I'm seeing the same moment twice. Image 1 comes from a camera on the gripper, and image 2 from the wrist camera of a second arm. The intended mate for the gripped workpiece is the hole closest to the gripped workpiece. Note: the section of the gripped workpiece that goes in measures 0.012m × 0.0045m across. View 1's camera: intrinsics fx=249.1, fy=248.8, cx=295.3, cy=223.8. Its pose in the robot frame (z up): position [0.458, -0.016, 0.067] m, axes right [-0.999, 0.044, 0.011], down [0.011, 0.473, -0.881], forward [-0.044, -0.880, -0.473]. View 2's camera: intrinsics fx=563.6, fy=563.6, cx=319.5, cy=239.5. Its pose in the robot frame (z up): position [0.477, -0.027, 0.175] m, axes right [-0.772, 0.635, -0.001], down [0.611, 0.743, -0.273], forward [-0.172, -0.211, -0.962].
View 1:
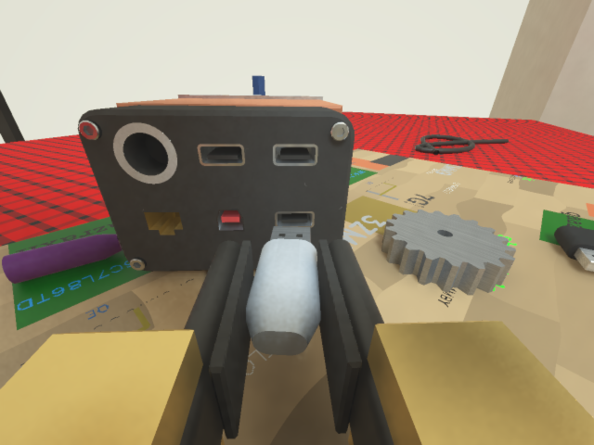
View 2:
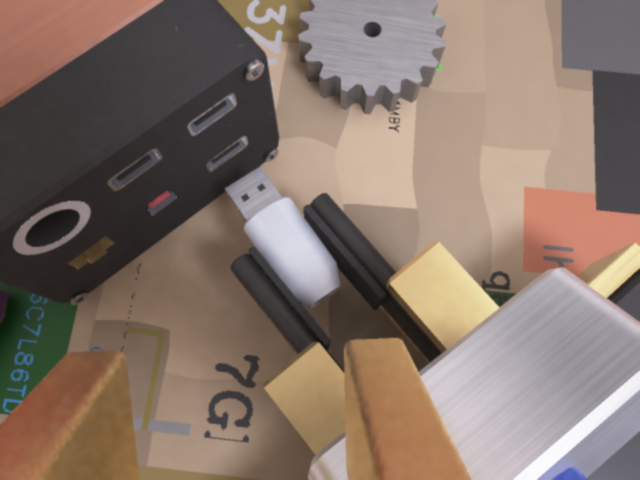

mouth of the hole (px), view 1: (294, 219)
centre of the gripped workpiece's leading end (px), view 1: (291, 232)
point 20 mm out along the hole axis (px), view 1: (297, 251)
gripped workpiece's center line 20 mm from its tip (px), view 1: (287, 271)
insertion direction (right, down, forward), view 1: [-0.04, -0.47, 0.88]
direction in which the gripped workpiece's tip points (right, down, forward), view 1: [0.04, -0.47, 0.88]
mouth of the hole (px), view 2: (227, 153)
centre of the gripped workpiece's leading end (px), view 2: (243, 179)
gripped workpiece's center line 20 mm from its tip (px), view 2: (282, 235)
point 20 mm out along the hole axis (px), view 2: (270, 204)
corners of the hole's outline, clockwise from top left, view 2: (207, 163), (243, 137), (246, 145), (211, 170)
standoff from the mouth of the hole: 9.4 mm
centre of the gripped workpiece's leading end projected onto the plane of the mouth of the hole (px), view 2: (223, 156)
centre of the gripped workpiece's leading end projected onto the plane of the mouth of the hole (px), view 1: (291, 219)
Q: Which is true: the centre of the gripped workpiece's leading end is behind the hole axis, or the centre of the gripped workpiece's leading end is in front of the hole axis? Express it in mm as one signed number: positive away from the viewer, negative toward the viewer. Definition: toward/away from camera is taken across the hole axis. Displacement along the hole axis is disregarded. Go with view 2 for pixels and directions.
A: -0.4
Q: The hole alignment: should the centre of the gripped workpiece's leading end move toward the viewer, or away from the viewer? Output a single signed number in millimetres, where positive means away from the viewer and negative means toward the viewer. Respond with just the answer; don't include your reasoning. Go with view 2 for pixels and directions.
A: 0.4
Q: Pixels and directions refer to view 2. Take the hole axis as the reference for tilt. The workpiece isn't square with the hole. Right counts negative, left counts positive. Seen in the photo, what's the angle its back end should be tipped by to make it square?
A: -5°
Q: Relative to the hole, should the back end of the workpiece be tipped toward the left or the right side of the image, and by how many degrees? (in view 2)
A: Toward the right side, 5 degrees
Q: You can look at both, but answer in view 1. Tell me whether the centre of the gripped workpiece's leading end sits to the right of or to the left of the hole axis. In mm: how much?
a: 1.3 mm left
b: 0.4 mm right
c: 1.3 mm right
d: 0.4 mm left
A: a
